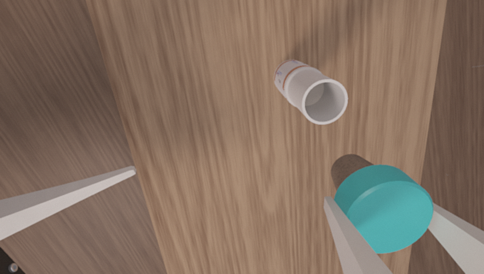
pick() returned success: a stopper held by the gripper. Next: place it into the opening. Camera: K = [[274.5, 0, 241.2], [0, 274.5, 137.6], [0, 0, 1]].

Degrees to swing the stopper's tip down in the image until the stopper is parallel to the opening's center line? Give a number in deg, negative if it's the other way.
0
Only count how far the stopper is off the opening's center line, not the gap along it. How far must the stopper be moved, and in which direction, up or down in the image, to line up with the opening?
25.8 mm up
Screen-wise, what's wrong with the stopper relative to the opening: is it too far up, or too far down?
It's too far down on the screen.
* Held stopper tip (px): [348, 169]
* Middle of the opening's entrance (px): [324, 102]
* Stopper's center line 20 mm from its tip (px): [365, 191]
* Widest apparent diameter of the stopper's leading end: 37 px
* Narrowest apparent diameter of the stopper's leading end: 30 px
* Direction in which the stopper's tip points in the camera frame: [-0.03, -0.37, 0.93]
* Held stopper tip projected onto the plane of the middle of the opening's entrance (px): [323, 141]
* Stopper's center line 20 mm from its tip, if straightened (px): [366, 191]
